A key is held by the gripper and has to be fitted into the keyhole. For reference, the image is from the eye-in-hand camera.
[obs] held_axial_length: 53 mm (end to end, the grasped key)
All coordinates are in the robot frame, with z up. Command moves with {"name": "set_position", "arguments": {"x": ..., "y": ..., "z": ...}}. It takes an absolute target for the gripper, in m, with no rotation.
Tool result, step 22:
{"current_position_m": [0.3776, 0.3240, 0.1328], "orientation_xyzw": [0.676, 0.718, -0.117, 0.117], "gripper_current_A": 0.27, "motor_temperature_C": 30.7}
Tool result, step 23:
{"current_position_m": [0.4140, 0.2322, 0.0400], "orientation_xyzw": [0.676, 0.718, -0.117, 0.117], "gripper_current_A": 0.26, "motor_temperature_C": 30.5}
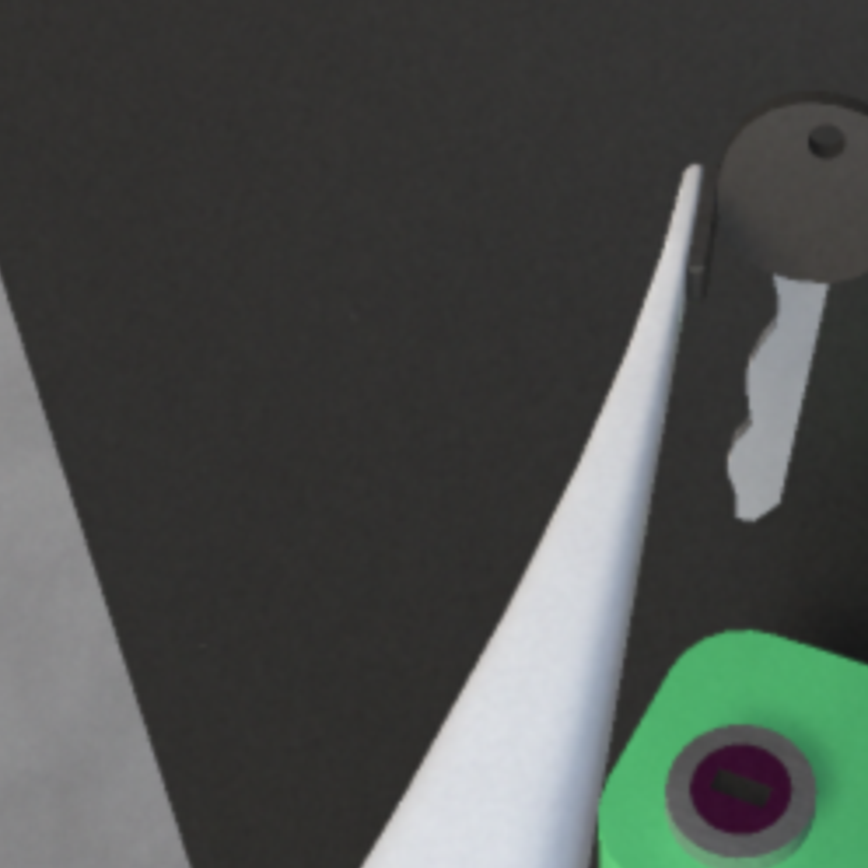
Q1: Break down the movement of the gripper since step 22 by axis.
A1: [0.0364, -0.0918, -0.0928]

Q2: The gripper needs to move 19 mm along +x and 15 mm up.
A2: {"name": "set_position", "arguments": {"x": 0.4330, "y": 0.2322, "z": 0.0550}}
